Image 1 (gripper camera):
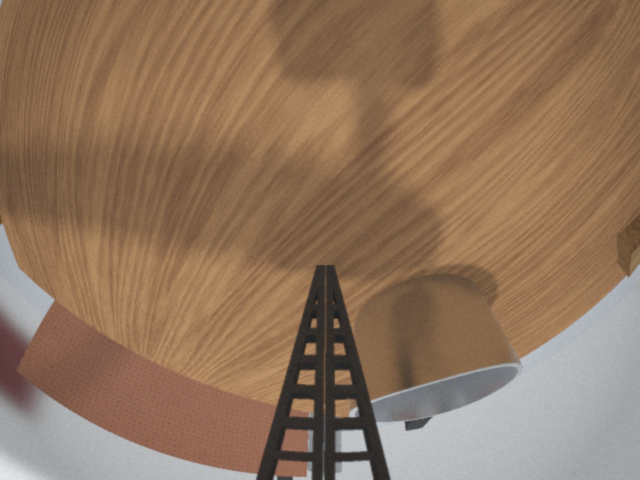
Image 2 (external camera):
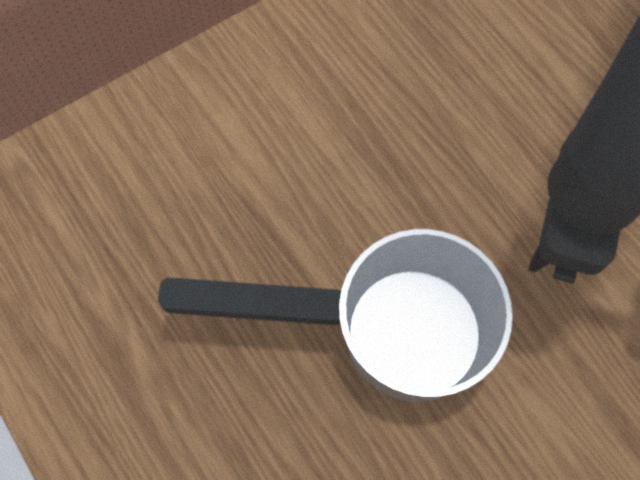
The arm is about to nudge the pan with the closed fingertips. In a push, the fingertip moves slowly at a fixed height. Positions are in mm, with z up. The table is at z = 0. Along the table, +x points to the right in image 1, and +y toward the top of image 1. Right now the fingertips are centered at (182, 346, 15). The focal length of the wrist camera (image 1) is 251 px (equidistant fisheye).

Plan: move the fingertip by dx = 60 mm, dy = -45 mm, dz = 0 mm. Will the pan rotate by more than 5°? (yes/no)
yes

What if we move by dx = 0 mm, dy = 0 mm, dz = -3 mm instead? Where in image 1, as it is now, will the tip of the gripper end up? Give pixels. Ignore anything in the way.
(325, 263)

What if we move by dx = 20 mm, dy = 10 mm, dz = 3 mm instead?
(369, 257)

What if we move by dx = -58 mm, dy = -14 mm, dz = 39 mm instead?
(201, 345)

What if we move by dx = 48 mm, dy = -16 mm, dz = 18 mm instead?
(418, 314)

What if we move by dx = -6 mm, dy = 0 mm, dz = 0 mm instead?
(312, 268)
